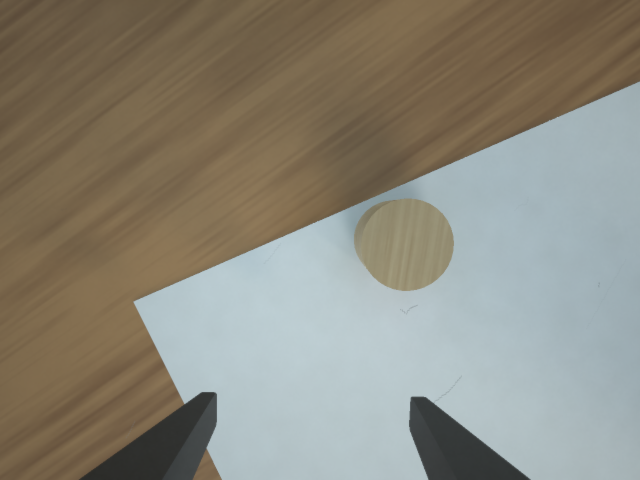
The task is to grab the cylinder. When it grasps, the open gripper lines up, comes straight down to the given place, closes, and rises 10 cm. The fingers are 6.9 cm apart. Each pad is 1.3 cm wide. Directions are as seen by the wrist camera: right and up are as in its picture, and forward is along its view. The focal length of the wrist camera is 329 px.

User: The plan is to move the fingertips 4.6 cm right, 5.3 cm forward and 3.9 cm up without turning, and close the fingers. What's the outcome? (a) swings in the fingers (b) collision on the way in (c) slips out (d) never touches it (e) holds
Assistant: c

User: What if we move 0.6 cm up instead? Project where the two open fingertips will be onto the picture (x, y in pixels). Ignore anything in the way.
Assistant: (216, 391) and (409, 395)
